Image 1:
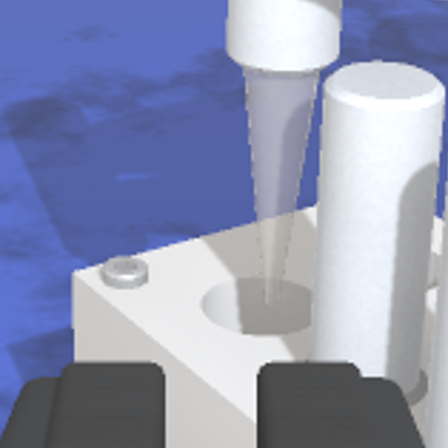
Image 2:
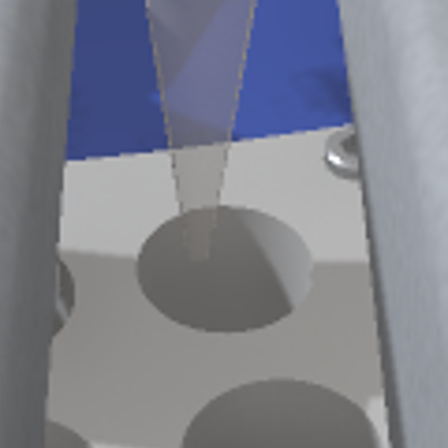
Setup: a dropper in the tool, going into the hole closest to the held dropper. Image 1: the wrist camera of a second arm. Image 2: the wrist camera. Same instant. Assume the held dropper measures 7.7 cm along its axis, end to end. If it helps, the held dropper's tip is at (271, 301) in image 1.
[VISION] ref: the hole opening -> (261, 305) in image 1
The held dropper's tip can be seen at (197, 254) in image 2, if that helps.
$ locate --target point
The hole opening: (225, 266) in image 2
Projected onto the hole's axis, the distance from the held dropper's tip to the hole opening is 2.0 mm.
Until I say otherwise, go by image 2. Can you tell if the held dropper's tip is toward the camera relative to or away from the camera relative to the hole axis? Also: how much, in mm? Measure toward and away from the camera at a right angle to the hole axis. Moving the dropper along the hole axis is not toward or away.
toward, 0.2 mm
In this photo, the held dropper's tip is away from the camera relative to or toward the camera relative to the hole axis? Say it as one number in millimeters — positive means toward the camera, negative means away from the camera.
0.2
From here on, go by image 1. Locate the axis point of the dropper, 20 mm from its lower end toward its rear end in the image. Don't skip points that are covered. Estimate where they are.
(277, 169)
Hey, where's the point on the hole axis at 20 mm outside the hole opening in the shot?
(267, 175)
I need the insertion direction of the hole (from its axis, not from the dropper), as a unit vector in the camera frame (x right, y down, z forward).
[-0.02, 0.89, 0.45]
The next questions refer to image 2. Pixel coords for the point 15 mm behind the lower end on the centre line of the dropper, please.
(199, 141)
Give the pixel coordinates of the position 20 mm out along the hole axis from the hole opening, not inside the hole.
(229, 115)
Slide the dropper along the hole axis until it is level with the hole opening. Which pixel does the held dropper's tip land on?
(197, 267)
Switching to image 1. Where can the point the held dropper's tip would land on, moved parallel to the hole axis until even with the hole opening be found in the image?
(270, 314)
